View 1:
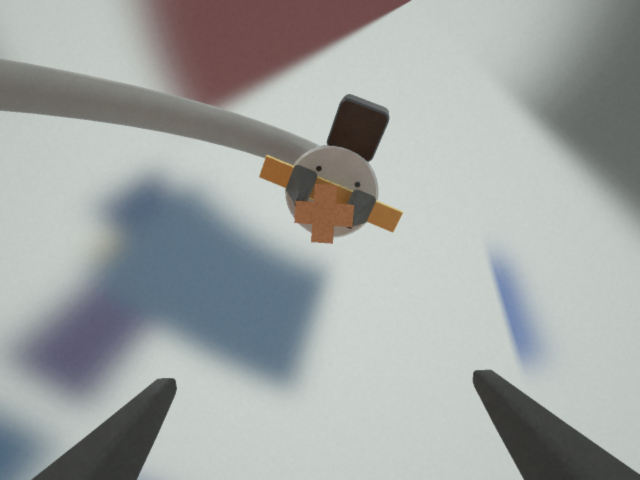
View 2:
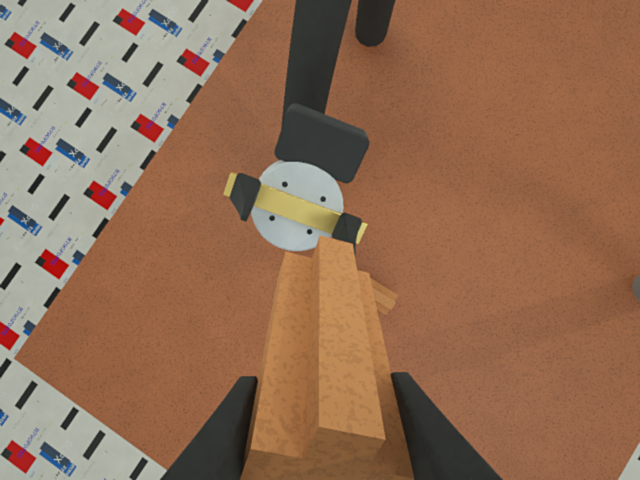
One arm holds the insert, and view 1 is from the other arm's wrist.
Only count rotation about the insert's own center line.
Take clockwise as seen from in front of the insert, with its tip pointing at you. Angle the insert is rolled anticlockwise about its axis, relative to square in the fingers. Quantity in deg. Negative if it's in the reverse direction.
18

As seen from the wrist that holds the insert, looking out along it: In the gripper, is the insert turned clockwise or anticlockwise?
clockwise
